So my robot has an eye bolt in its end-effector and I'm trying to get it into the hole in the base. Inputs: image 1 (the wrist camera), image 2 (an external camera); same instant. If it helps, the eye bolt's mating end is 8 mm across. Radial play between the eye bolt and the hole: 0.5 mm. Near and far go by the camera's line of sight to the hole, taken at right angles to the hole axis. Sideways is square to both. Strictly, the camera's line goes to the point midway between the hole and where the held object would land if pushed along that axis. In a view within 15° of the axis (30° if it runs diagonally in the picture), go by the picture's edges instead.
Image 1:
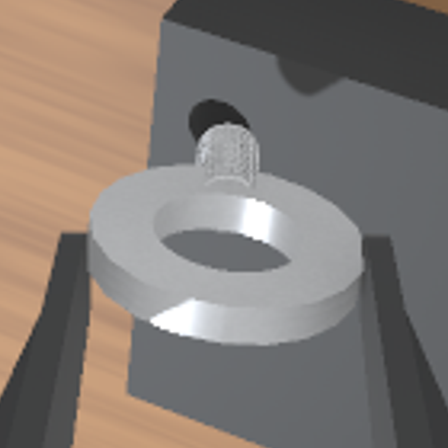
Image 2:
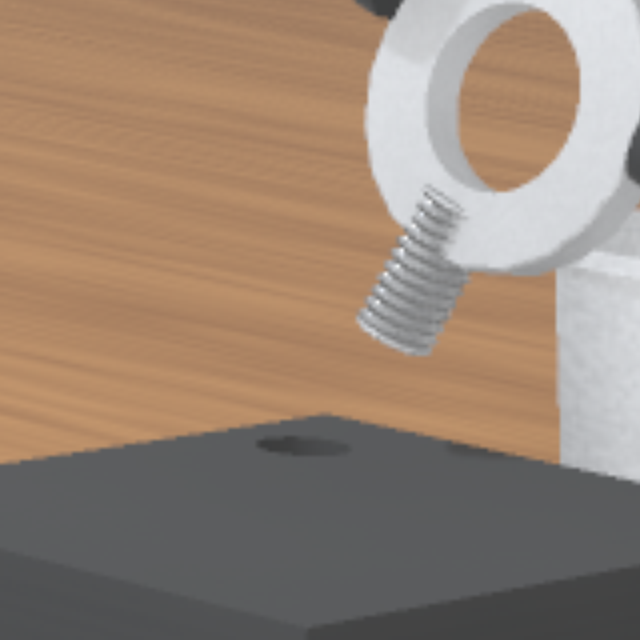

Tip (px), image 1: (227, 150)
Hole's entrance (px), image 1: (219, 128)
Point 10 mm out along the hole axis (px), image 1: (189, 169)
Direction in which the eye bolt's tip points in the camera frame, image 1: [0.01, -0.49, 0.87]
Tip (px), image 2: (392, 337)
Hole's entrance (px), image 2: (303, 446)
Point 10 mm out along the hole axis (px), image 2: (311, 340)
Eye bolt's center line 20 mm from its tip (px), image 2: (494, 145)
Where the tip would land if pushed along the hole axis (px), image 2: (383, 449)
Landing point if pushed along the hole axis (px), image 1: (258, 107)

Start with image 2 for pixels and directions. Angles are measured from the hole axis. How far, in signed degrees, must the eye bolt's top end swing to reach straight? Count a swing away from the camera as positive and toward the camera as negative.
+5°

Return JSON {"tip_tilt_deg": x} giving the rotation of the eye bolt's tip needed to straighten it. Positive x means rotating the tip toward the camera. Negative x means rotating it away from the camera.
{"tip_tilt_deg": 5}

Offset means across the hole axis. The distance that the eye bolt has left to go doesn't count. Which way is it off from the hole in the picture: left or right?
Right

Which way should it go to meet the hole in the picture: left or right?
Left

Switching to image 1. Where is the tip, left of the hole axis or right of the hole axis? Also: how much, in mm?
3 mm right
